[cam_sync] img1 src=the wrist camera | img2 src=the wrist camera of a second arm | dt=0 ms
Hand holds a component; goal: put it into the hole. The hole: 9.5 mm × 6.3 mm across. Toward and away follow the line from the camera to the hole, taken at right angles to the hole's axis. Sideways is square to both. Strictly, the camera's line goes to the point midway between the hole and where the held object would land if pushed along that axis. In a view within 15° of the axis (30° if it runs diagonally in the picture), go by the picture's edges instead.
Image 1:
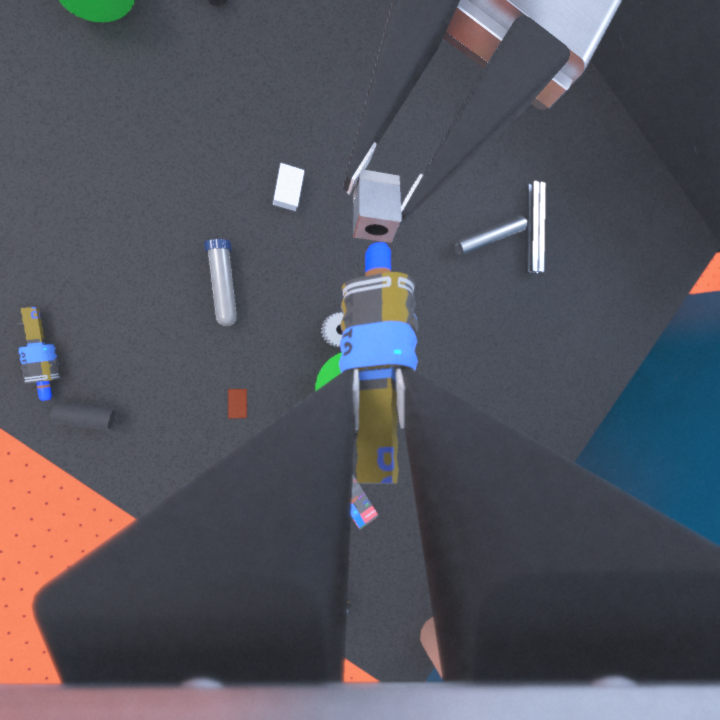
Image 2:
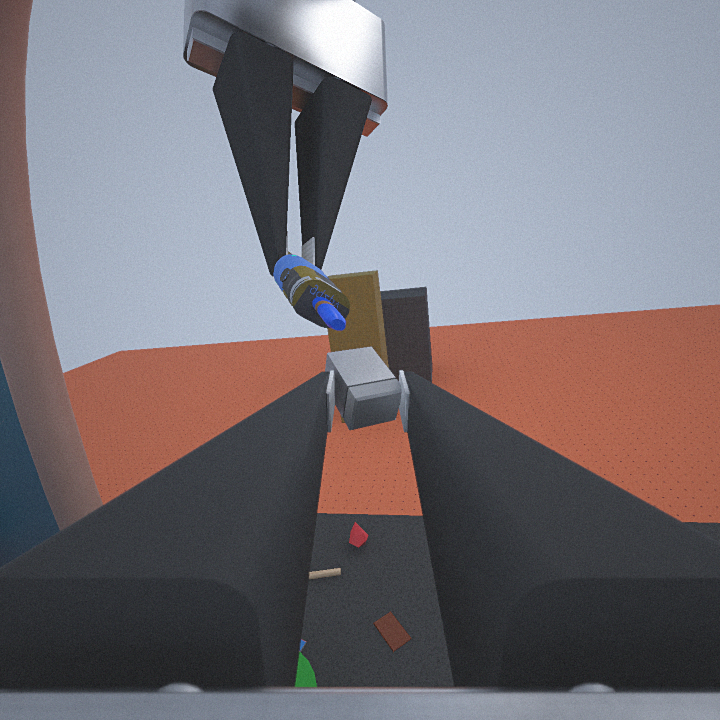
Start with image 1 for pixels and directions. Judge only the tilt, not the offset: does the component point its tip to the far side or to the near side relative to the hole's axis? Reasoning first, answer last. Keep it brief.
If it were straight, the component would be seen about 51° from end-on
It's seen about 55° from end-on
Its rear end leans 55 - 51 = 4° to the far side, so its tip points to the near side
Final answer: Near side
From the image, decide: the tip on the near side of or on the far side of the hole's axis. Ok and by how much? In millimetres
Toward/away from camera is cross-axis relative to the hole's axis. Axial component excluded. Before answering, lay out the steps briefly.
Image 1: tip at (378, 246), hole at (376, 229)
Image 2: tip at (338, 324), hole at (346, 364)
Let g be the gap along the axis, d the offset away from image 1's camera, and s the offset to the right in image 1
s ≈ 0.4 mm
In image 1 it looks 5.6 mm out along the axis: 0.76 g + 0.65 d = 5.6
In image 2 it looks 13.7 mm out along the axis: 0.7 g - 0.48 d + 0.52 s = 13.7
Solving: g = 14.0 mm, d = -7.7 mm
Final answer: 7.7 mm to the near side
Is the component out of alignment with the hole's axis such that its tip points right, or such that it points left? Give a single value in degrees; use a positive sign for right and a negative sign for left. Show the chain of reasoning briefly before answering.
Tip at (378, 246)
50 mm back along its center line: (377, 379)
If it were straight, that would be at (380, 376)
The difference has a component of 2.6 px left
At about 3.18 px/mm, that's 2.6 / 3.18 = 0.8 mm
Its rear end leans asin(0.8 / 50) = 1° that way, so its tip points right
Final answer: 1
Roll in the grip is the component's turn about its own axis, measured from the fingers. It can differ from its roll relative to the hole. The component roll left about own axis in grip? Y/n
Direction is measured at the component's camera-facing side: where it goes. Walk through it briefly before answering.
Across its tip, its midline runs from (369, 248) to (386, 244)
Square in the fingers, that would run from (369, 246) to (386, 246)
So it's rolled about 20° left
Final answer: Yes
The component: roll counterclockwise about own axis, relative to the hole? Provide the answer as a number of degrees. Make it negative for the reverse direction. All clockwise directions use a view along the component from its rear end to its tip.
33
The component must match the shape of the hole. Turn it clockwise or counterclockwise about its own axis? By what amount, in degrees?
33 degrees clockwise
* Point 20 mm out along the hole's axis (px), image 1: (377, 272)
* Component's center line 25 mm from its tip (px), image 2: (315, 296)
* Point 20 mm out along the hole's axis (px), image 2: (326, 333)
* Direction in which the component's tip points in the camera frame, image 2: [0.42, 0.53, -0.74]
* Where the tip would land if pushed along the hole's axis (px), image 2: (353, 346)
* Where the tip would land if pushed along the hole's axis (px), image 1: (377, 215)
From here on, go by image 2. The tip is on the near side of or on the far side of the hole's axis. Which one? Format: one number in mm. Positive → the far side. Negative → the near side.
-5.3
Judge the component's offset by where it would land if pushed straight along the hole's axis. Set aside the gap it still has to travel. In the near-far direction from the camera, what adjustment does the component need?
Move it farther from the camera.
